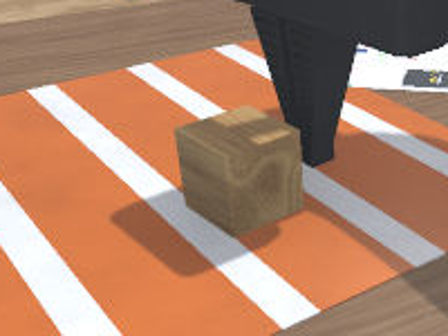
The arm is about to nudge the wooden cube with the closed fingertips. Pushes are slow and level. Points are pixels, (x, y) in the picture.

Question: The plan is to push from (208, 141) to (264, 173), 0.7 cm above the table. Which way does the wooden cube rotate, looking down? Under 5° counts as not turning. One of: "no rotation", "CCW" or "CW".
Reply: CW
